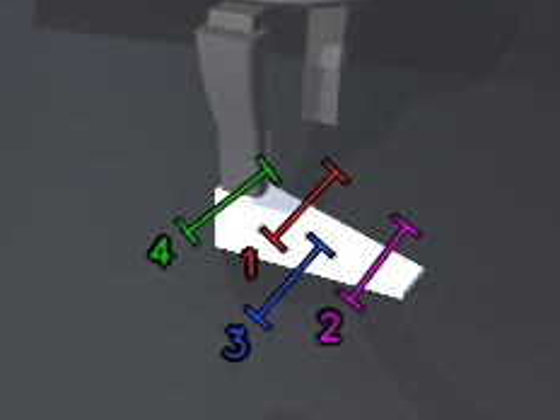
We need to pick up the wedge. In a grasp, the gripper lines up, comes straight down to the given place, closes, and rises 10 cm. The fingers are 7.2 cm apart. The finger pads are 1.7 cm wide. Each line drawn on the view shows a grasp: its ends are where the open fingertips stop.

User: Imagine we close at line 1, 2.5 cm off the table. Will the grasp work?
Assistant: No
